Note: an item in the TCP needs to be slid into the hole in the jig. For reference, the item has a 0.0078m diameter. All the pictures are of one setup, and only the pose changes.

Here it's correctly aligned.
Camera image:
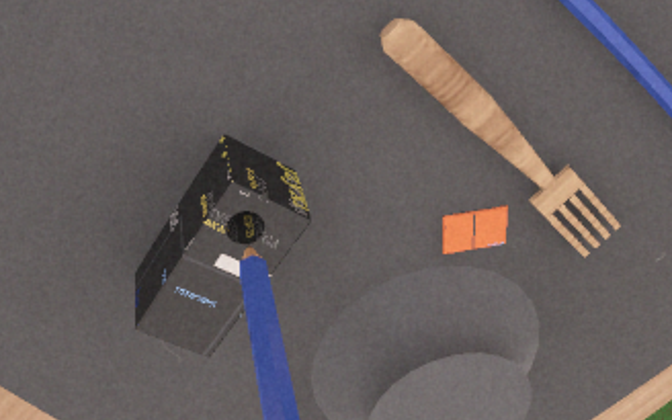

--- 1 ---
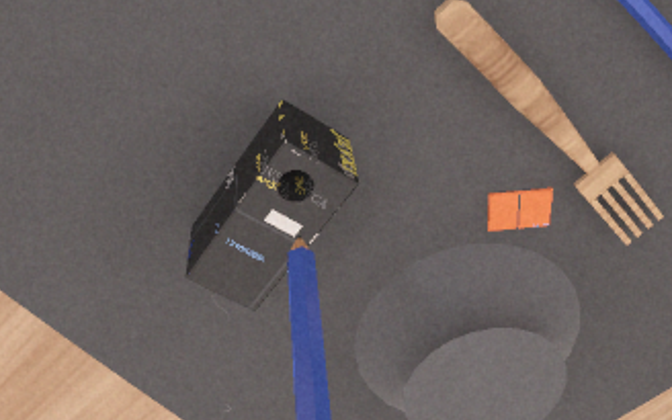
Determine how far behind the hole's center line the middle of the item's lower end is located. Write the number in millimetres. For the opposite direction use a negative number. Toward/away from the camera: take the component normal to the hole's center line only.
+1.4
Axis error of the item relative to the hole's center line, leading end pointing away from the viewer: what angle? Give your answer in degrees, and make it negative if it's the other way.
-1
